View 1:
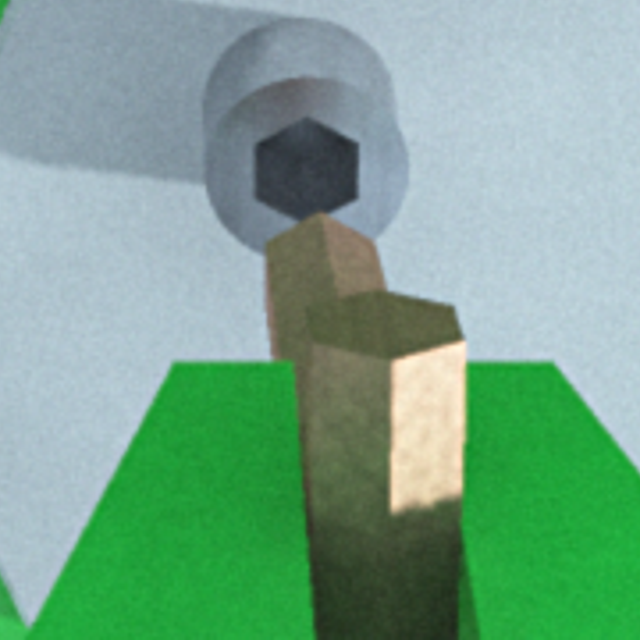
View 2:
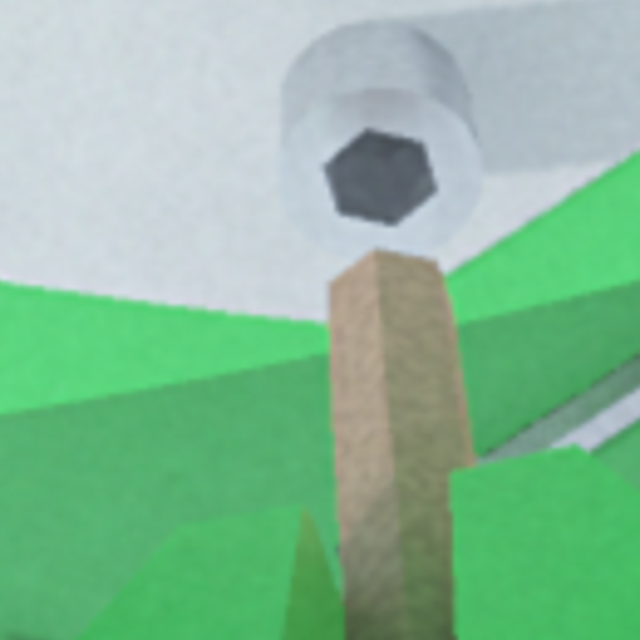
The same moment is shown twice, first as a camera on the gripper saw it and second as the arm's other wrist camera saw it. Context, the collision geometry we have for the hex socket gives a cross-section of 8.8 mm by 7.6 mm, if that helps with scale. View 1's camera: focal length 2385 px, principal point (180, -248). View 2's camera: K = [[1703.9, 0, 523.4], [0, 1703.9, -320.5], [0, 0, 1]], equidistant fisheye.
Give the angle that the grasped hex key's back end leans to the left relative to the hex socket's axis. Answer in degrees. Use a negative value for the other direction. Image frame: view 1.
-2

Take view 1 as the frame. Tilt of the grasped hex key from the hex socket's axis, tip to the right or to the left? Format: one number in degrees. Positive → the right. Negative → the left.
-2

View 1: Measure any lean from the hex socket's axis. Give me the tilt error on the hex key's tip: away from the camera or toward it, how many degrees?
Away from the camera, 5°

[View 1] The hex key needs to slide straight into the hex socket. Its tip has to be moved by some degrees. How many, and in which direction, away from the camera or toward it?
5 degrees, toward the camera.

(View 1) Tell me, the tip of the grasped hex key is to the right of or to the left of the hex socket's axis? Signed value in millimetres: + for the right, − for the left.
0.1
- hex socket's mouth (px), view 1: (306, 171)
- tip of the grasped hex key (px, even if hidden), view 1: (319, 268)
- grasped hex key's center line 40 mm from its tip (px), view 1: (377, 582)
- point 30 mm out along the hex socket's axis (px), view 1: (332, 390)
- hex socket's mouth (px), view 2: (380, 178)
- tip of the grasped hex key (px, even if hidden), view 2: (389, 290)
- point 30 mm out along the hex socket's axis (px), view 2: (405, 440)
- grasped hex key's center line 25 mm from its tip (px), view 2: (418, 580)
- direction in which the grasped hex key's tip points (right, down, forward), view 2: [-0.12, -0.33, 0.94]
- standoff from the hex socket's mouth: 14.5 mm
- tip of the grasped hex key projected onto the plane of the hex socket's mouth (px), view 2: (379, 178)
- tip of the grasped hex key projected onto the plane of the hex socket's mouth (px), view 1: (307, 172)
